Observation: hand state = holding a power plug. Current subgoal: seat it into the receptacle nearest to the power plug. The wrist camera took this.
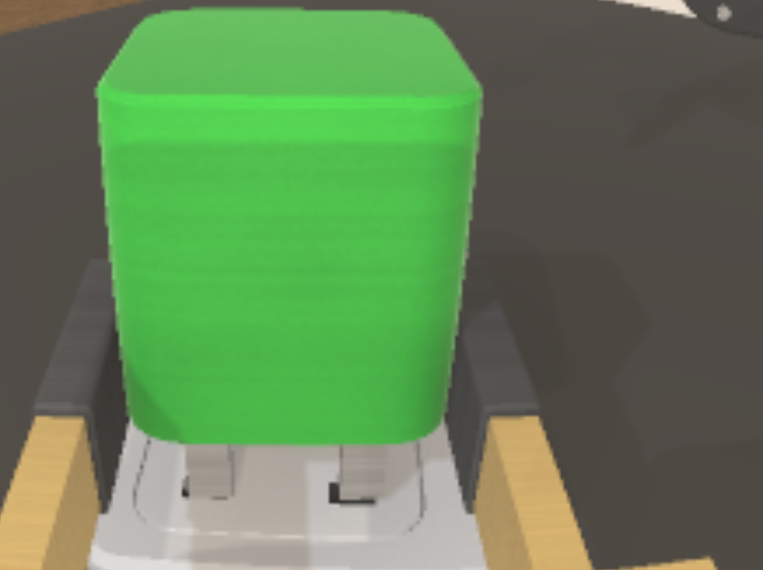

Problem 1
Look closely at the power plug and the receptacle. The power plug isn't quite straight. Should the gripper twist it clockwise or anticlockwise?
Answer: clockwise
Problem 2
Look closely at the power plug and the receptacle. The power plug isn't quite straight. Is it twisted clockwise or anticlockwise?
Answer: anticlockwise
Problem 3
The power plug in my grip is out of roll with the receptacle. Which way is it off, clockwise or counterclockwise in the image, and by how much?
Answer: Counterclockwise, by 3°.
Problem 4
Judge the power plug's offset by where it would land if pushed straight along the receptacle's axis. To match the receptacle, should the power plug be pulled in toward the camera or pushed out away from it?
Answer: Pushed out
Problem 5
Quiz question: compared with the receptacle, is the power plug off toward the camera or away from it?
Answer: Toward it
